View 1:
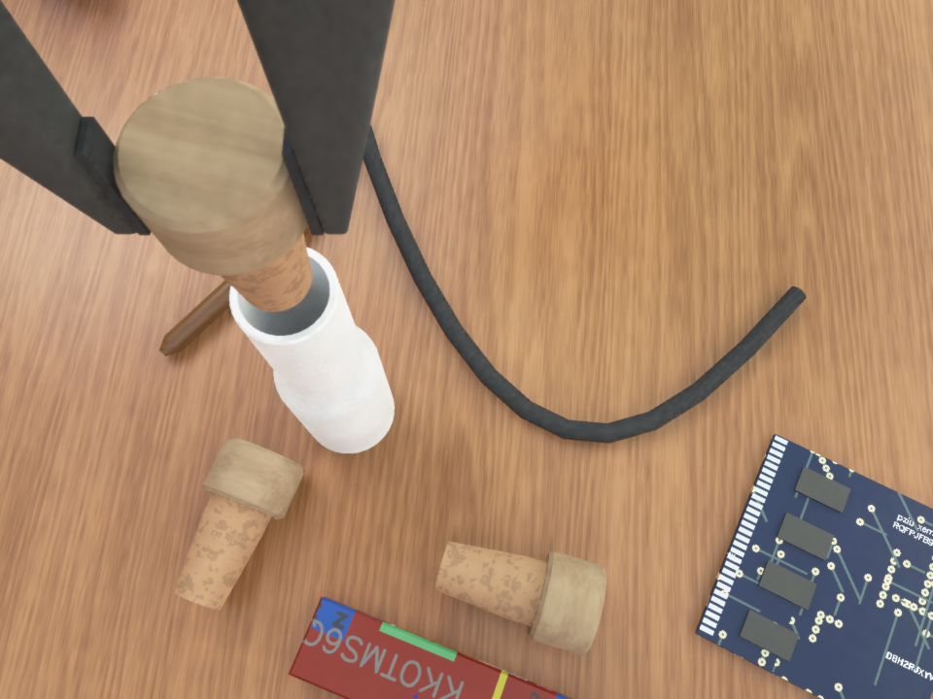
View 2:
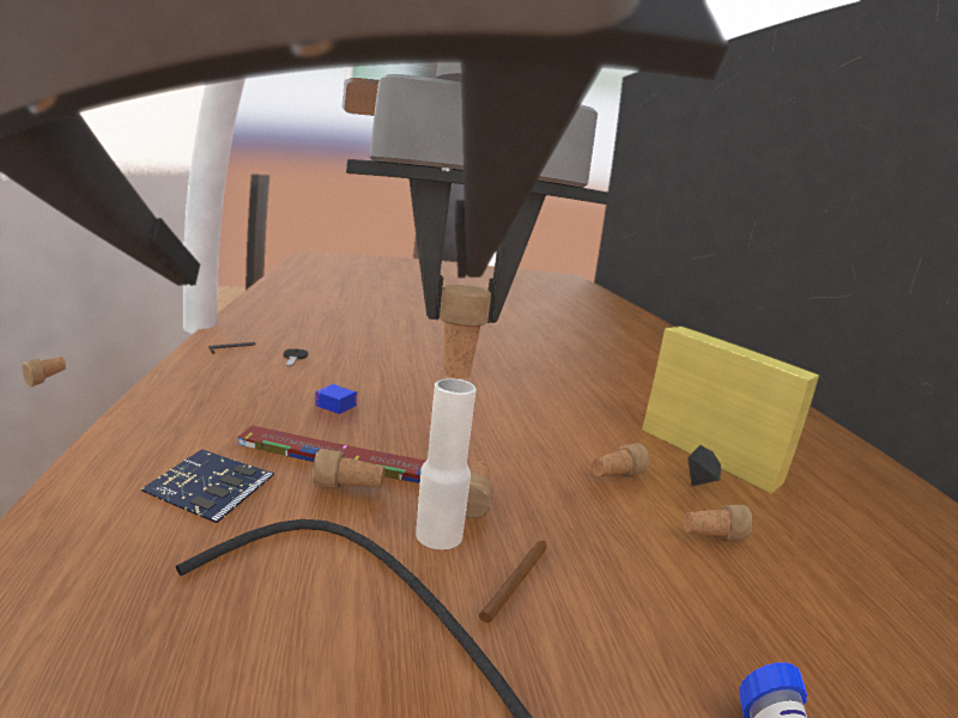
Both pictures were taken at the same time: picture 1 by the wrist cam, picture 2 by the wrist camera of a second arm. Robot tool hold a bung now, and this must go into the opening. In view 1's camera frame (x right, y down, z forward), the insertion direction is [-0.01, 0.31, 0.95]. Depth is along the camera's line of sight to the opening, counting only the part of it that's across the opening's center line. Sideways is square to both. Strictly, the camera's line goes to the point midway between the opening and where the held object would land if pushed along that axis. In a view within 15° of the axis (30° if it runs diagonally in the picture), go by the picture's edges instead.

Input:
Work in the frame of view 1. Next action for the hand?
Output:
It's lined up and straight, so guide it straight in.
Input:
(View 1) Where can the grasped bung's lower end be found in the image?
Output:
(276, 278)
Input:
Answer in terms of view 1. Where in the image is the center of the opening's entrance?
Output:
(283, 292)
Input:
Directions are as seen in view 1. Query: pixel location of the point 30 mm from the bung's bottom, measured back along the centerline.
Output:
(225, 188)
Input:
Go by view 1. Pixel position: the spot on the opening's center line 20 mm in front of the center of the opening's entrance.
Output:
(255, 242)
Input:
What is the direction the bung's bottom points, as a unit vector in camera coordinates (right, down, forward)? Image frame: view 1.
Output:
[-0.01, 0.31, 0.95]
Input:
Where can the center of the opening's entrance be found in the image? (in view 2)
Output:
(455, 385)
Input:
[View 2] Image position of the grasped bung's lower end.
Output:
(456, 373)
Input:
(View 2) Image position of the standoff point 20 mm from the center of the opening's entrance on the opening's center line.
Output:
(460, 345)
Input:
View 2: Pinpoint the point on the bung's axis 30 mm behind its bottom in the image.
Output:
(464, 310)
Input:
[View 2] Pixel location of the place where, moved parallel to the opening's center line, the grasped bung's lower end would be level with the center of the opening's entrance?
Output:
(455, 385)
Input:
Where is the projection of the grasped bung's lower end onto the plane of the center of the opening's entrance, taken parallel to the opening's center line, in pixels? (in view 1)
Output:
(283, 292)
